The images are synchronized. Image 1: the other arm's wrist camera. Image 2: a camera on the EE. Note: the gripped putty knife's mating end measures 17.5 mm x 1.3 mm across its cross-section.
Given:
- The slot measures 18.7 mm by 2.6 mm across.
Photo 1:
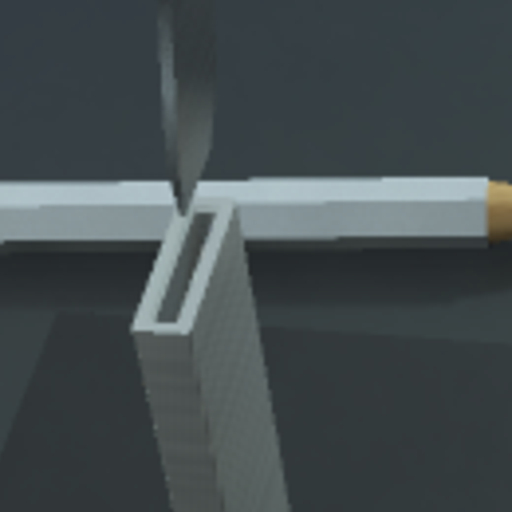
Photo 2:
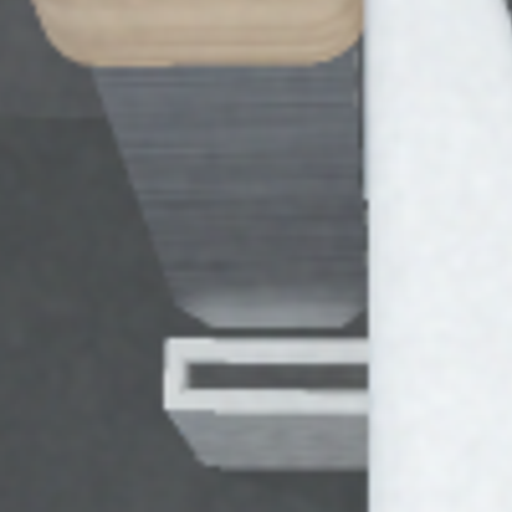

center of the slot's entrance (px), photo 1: (185, 262)
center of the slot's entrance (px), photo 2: (281, 375)

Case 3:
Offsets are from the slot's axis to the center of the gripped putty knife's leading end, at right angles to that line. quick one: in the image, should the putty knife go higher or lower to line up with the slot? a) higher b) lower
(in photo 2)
b

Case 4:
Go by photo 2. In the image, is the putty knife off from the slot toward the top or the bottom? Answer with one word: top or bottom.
top
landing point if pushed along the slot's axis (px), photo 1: (210, 265)
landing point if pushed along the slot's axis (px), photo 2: (282, 343)
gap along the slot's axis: 11.6 mm
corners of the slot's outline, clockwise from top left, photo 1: (194, 207), (215, 209), (175, 320), (153, 318)
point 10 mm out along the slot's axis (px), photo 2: (277, 360)
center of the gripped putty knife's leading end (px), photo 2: (278, 323)

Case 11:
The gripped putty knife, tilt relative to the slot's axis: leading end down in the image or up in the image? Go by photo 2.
down

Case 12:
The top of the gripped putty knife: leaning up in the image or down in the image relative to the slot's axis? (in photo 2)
up

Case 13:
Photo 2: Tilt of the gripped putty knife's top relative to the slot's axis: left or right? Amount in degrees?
1° left

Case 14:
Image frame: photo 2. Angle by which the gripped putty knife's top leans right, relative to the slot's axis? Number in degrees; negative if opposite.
-1
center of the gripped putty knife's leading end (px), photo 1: (195, 181)
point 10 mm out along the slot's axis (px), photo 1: (170, 191)
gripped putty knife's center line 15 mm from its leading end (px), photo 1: (189, 63)
